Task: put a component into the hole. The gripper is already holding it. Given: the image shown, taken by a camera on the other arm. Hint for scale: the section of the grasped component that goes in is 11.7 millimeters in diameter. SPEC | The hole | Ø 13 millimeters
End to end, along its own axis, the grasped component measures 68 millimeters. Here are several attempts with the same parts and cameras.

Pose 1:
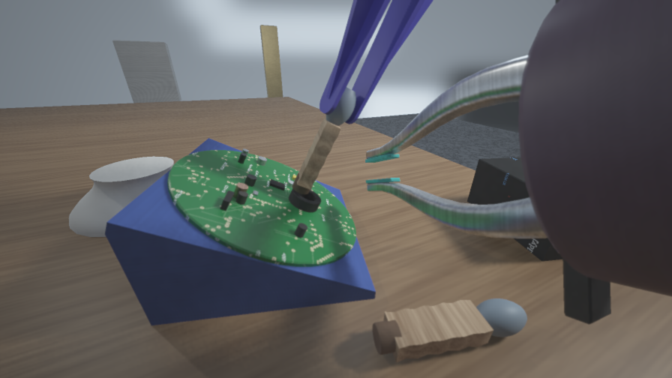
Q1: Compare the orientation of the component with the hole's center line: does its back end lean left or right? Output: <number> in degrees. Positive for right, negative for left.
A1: 0.1

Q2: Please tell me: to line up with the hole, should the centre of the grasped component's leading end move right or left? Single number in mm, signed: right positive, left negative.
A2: 5.6

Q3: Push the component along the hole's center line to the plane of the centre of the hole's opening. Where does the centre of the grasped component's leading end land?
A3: [299, 191]

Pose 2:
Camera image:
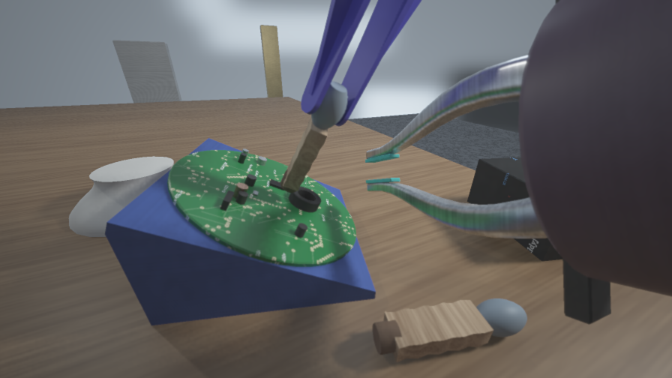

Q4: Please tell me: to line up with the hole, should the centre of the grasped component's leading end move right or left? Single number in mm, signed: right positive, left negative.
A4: 12.8

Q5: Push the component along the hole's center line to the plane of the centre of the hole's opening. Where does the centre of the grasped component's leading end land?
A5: [286, 191]

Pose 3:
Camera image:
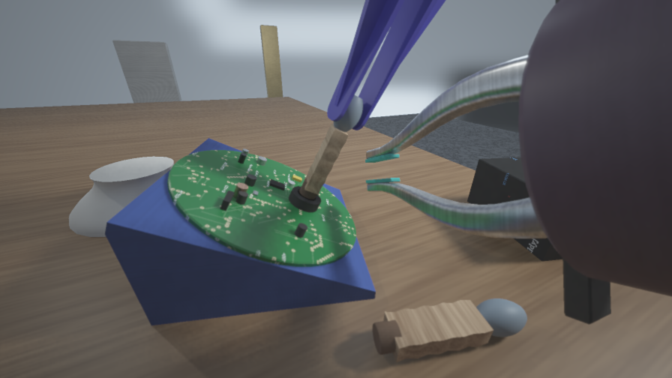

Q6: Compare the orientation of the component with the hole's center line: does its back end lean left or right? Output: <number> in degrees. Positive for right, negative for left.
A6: 0.0

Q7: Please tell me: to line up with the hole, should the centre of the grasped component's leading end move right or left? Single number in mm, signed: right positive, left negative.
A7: 0.0

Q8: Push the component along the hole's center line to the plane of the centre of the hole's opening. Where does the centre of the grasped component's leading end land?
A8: [307, 194]

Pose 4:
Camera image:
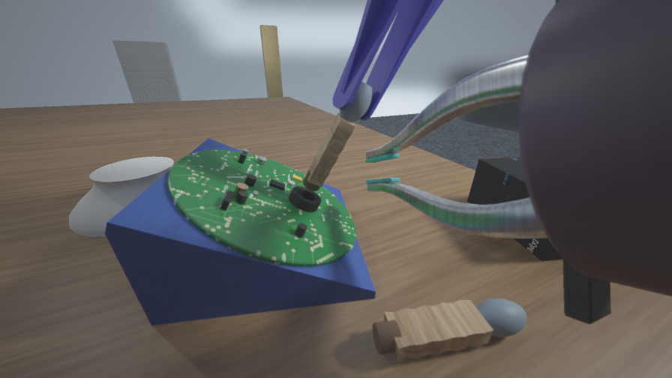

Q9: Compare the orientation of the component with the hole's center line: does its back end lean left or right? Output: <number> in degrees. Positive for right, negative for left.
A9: 1.6

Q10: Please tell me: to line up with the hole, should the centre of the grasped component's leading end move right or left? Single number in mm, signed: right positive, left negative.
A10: 0.6

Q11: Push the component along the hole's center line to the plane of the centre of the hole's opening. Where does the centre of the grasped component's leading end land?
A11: [305, 195]

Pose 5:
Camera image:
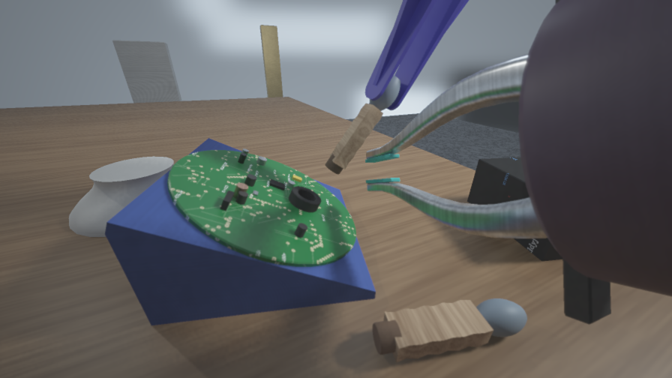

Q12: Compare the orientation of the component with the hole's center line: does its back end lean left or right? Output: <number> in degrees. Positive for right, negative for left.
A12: 7.2

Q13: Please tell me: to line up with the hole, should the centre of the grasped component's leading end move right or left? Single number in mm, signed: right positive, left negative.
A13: -7.1

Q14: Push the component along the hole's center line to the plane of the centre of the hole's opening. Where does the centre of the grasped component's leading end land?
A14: [319, 194]

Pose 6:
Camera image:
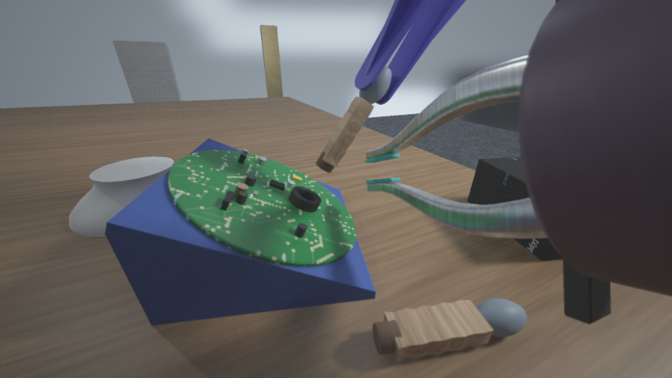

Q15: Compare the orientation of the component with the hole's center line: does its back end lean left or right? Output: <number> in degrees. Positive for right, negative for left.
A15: 5.2

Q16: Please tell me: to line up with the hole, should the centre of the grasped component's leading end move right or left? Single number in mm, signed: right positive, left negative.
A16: -1.5

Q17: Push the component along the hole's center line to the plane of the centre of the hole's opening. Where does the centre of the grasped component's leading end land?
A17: [309, 194]
